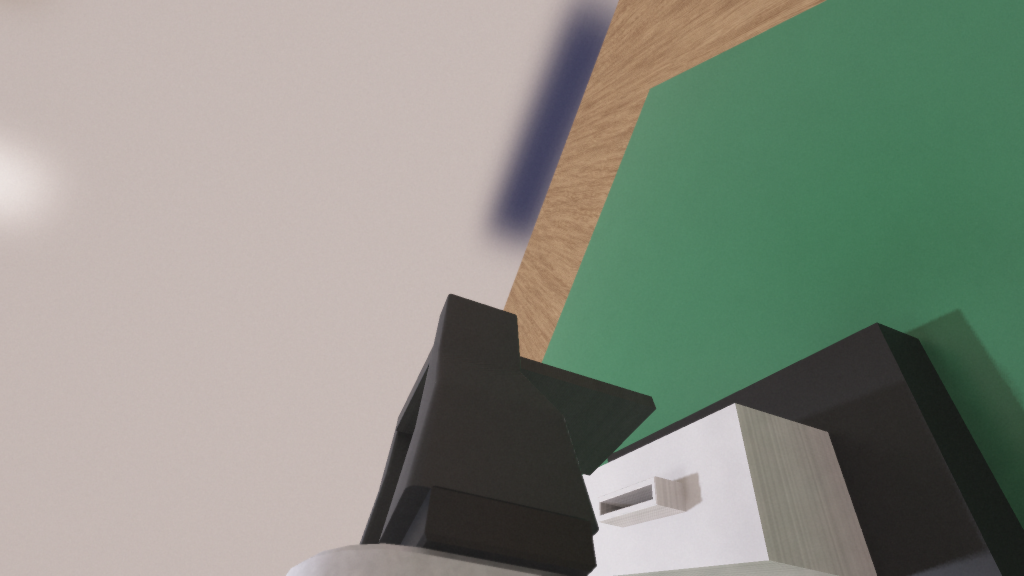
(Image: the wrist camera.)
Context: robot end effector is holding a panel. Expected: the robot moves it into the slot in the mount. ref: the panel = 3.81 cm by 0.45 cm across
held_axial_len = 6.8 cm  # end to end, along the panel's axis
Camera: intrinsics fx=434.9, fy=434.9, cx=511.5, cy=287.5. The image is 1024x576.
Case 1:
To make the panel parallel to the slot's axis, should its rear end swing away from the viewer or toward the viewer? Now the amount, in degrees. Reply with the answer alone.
4 degrees away

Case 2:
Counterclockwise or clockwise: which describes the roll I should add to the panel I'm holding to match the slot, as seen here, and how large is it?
Clockwise, 18°.

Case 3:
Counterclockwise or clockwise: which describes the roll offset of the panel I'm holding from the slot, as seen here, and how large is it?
Counterclockwise, 18°.

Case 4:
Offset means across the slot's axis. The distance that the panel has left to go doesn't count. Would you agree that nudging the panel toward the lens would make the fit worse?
Yes
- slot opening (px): (623, 500)
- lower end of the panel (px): (619, 438)
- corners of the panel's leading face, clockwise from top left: (652, 396), (656, 408), (590, 475), (588, 463)
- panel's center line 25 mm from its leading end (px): (551, 420)
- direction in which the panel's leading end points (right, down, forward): [0.90, 0.32, 0.28]
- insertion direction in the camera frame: [0.93, 0.31, 0.22]
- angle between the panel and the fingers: 87 degrees
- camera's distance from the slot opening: 20.7 cm
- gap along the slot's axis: 32.1 mm
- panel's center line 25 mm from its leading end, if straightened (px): (549, 419)
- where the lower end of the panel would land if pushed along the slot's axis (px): (702, 461)
